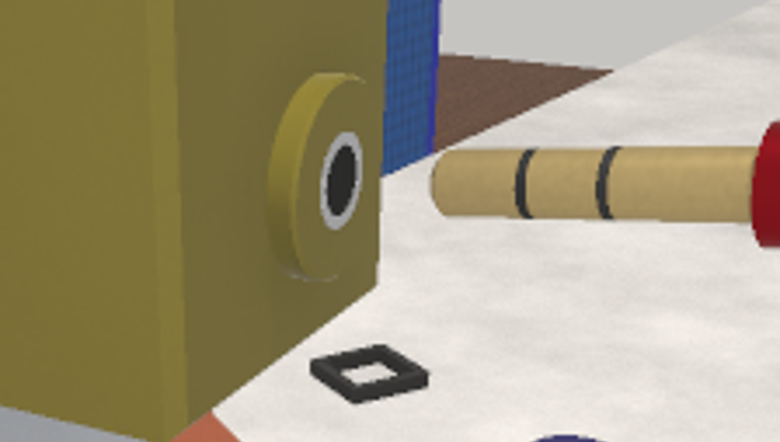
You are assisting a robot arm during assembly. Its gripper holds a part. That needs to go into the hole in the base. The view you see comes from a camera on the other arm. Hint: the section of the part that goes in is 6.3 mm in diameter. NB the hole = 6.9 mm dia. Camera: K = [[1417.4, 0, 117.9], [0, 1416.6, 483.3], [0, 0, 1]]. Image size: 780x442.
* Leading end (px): (440, 183)
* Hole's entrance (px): (341, 180)
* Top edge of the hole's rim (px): (346, 144)
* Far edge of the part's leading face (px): (451, 184)
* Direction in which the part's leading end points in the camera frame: [-0.76, -0.14, 0.64]
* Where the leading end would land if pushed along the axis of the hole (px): (354, 172)
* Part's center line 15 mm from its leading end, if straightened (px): (599, 201)
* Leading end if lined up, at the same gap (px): (428, 191)
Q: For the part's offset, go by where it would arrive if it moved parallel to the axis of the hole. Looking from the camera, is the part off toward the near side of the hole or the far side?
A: Far side
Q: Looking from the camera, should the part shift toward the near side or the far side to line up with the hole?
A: Near side
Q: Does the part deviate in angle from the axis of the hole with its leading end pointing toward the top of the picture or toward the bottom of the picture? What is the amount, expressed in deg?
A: 6° down
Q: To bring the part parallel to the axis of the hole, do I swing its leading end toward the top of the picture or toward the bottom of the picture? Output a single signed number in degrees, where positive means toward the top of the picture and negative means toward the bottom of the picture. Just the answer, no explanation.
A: 6
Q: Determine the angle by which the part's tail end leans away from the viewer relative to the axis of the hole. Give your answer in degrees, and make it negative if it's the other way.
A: -8
